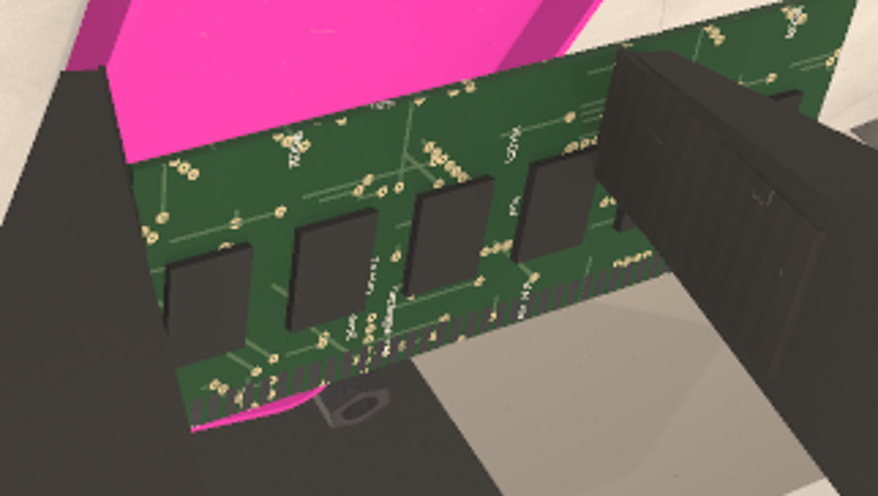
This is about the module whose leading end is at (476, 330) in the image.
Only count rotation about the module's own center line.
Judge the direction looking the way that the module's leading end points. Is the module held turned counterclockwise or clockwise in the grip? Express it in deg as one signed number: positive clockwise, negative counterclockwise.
-21
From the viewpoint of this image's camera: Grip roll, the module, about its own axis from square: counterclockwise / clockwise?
counterclockwise
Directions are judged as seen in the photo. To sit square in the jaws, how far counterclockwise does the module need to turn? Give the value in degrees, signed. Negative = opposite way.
-21
